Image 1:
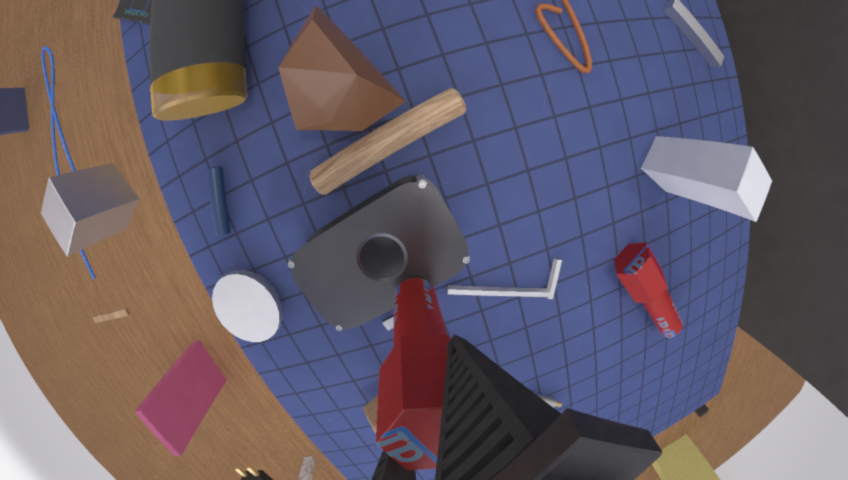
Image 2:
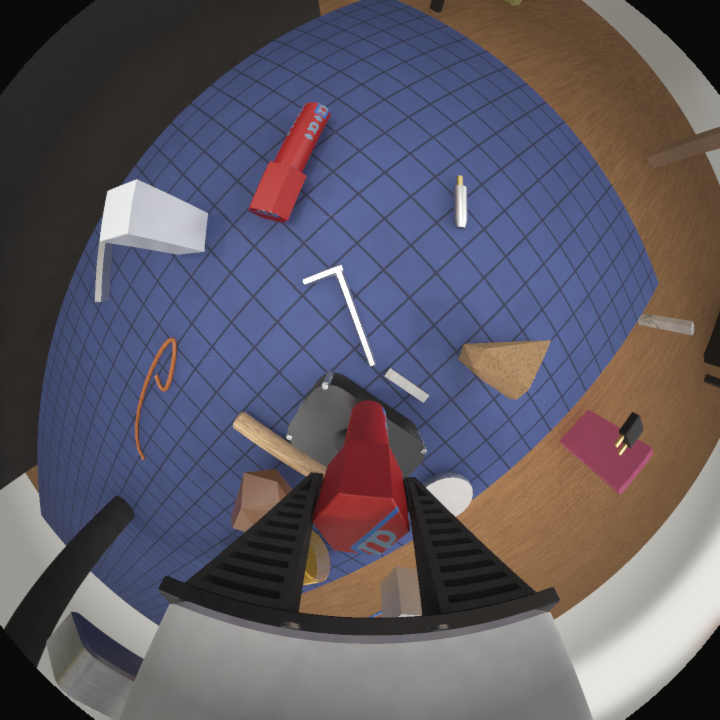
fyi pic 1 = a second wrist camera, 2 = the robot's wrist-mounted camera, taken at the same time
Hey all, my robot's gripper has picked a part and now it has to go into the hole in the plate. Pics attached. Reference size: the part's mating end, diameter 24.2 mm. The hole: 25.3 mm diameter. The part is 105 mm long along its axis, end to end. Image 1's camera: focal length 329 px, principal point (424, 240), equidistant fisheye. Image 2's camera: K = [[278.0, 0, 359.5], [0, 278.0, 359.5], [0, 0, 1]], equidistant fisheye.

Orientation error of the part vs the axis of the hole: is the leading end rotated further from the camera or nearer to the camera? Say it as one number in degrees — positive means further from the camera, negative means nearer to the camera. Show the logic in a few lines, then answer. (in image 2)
If it were straight, the part would be seen about 24° from end-on
It's seen about 23° from end-on
Its tail end leans 24 - 23 = 1° nearer to the camera, so its leading end points further from the camera
=> 1
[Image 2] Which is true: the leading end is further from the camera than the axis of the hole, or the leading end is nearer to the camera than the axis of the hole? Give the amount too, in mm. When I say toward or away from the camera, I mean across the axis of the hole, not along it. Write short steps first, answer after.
Image 2: leading end at (368, 415), hole at (352, 443)
Image 1: leading end at (414, 296), hole at (381, 258)
Let g be the gap along the axis, d the offset away from image 2's camera, and s the offset to the right in image 2
s ≈ 11.2 mm
In image 2 it looks -19.5 mm out along the axis: 0.49 g + 0.87 d - 0.05 s = -19.5
In image 1 it looks 22.9 mm across the axis (right is positive): -0.98 d - 0.2 s = 22.9
Solving: g = 6.9 mm, d = -25.7 mm
=> 25.7 mm nearer
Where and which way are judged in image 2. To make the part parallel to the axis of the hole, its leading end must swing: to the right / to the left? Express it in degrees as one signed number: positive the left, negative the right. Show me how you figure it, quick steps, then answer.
Leading end at (368, 415)
50 mm back along its center line: (366, 452)
If it were straight, that would be at (370, 454)
The difference has a component of 4.3 px to the left
At about 1.93 px/mm, that's 4.3 / 1.93 = 2.2 mm
Its tail end leans asin(2.2 / 50) = 3° that way, so its leading end points to the right
=> 3
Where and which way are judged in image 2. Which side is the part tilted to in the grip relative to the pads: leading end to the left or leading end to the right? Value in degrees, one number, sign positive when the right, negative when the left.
3
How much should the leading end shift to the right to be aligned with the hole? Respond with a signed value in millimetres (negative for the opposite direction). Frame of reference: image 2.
-11.2
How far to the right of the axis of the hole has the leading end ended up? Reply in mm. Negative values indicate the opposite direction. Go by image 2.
11.2
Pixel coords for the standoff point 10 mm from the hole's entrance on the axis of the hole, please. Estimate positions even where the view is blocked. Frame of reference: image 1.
(380, 264)
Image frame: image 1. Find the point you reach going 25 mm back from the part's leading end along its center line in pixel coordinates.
(417, 317)
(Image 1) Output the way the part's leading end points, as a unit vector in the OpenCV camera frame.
[-0.08, -0.27, 0.96]
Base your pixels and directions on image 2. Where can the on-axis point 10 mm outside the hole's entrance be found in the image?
(351, 450)
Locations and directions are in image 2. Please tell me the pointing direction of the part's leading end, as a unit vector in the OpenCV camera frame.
[0.05, -0.20, 0.98]
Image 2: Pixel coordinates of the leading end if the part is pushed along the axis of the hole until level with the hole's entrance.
(368, 412)
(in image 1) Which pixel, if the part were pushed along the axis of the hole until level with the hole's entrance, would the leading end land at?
(414, 291)
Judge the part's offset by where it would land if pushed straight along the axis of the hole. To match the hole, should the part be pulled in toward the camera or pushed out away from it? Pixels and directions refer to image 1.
Pulled in
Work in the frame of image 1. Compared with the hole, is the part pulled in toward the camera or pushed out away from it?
Pushed out
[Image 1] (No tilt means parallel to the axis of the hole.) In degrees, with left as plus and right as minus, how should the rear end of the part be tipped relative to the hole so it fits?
+2°
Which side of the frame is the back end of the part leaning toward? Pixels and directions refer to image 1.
Right
